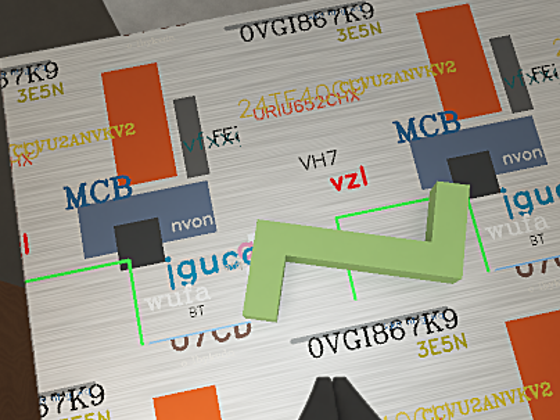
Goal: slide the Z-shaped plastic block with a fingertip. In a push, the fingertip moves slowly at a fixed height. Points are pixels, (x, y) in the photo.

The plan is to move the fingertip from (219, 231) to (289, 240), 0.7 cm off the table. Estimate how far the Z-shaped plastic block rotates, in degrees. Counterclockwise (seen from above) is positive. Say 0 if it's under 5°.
0
